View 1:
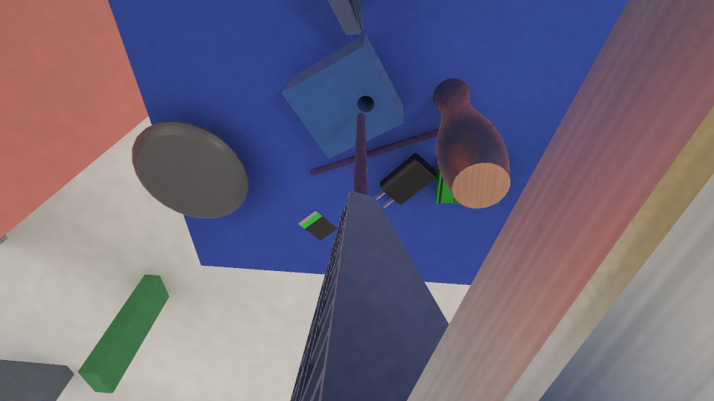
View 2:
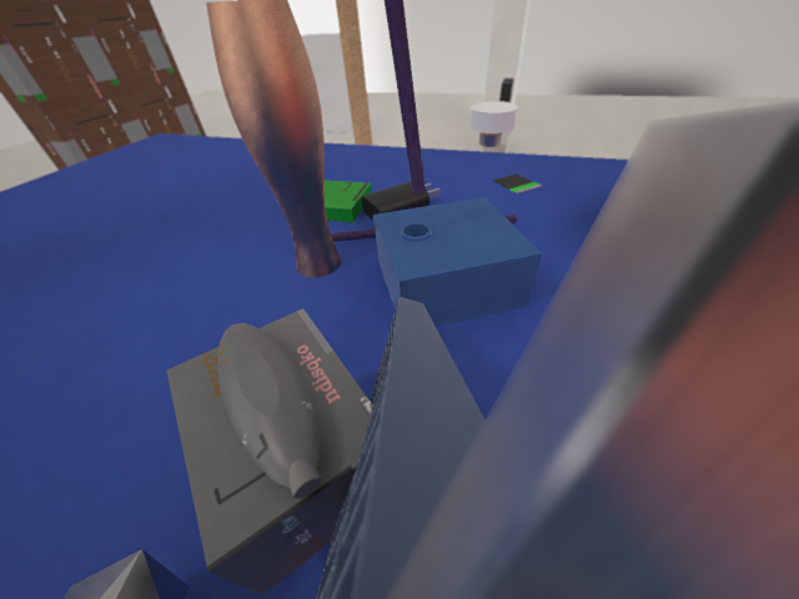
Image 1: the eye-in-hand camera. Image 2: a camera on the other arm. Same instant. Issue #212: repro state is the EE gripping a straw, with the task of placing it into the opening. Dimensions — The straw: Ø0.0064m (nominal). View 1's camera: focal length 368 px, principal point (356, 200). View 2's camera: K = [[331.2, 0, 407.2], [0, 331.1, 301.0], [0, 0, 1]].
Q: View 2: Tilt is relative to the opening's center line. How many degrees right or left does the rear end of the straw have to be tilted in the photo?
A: 6° right.
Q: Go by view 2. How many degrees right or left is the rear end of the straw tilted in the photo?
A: 6° left.
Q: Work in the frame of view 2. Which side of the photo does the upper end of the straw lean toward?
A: The left.
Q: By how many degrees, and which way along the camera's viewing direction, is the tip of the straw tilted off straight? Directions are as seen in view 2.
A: 9° away from the camera
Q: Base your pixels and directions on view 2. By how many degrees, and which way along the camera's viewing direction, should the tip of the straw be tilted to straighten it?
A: 9° toward the camera
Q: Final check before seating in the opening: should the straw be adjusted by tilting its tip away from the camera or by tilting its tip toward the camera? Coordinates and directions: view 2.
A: It should be adjusted by tilting its tip 9° toward the camera.
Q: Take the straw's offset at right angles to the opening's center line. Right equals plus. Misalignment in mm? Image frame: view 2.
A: 2 mm
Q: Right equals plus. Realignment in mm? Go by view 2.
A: -2 mm
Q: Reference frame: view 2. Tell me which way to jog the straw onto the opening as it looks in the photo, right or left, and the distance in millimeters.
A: Left, 2 millimeters
